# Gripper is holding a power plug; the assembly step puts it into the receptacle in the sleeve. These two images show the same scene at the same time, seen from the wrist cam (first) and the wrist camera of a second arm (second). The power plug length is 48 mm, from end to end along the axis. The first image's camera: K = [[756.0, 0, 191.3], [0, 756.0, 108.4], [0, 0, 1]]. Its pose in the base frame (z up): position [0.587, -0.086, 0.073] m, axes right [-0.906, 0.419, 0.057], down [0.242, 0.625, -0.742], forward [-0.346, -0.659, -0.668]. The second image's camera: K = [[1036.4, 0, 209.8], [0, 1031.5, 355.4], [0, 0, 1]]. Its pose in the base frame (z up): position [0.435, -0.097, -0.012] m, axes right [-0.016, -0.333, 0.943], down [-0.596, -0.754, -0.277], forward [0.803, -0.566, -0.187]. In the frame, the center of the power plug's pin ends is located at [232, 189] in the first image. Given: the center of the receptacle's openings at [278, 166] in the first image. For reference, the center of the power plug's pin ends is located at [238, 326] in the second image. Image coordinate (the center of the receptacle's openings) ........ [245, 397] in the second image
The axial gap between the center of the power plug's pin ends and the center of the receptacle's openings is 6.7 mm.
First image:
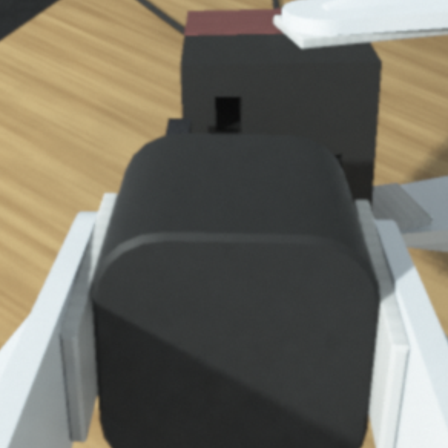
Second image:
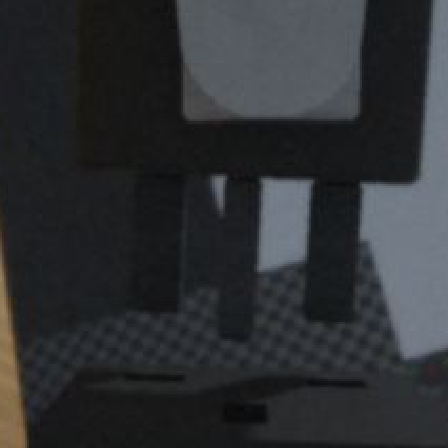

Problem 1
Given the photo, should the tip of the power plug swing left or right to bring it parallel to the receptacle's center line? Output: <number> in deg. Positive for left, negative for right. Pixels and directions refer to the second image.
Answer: -1
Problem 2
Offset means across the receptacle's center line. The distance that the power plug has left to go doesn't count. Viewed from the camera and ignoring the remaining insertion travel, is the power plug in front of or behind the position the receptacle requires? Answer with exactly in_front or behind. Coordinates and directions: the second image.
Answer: behind
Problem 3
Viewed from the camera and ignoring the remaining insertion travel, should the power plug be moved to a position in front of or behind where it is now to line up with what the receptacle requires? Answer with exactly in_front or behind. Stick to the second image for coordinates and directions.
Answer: in_front
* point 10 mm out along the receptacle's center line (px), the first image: [283, 192]
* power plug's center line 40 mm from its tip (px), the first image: [233, 327]
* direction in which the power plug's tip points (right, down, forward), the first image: [0.05, -0.36, 0.93]
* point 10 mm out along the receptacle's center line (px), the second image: [248, 309]
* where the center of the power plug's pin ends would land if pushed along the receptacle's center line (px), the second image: [236, 381]
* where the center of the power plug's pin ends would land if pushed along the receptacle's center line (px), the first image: [231, 172]
